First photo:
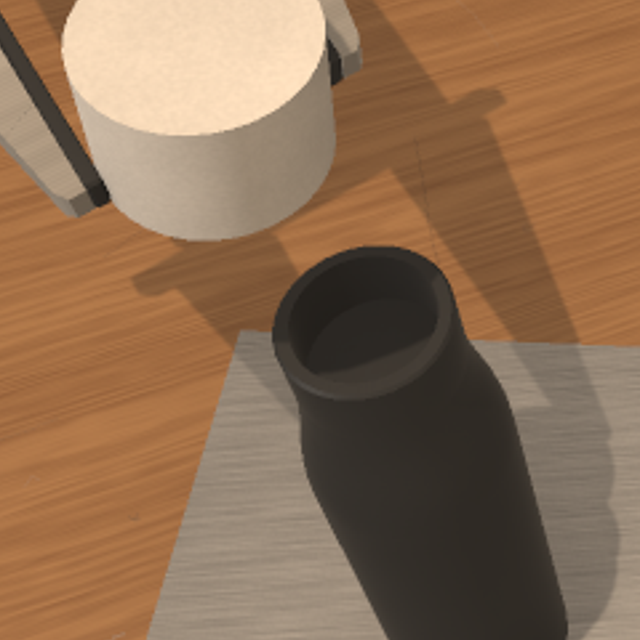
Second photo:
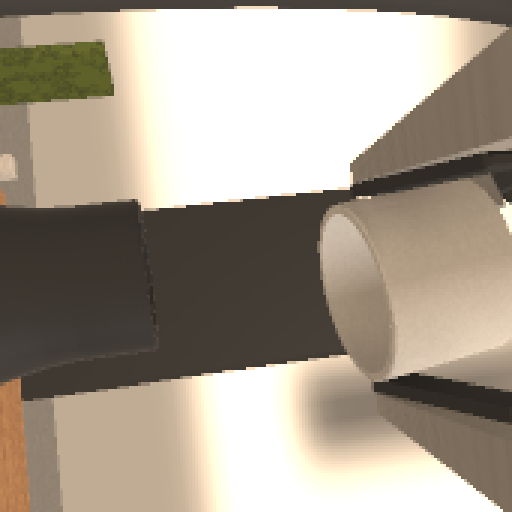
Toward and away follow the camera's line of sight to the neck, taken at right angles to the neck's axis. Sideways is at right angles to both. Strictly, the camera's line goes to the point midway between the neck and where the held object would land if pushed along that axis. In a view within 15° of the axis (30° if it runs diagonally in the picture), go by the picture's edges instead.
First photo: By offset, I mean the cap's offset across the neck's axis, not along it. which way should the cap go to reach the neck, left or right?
right

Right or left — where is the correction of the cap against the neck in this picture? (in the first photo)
Right

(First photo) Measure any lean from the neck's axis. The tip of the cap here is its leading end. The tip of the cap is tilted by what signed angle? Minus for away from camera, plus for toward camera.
-6°

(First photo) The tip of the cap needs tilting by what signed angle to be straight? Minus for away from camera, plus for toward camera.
+6°

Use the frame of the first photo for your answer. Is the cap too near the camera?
No

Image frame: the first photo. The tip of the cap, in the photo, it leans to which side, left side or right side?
left
